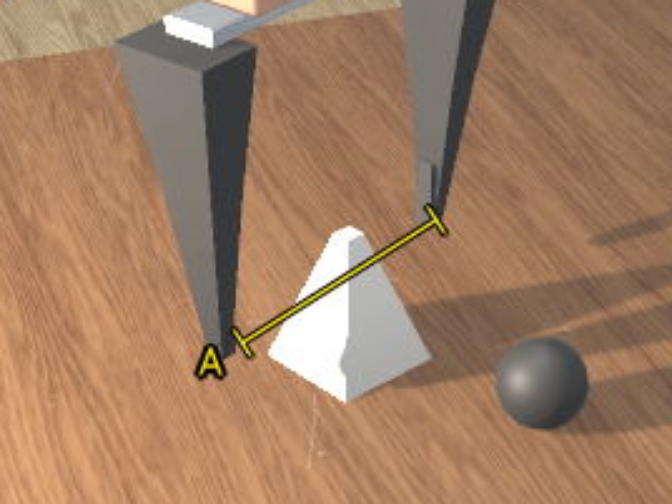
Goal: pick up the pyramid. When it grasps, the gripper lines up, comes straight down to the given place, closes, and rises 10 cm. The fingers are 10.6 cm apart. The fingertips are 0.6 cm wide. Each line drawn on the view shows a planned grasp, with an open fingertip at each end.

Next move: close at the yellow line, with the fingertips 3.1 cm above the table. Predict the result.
It's held firmly, and lifts cleanly.
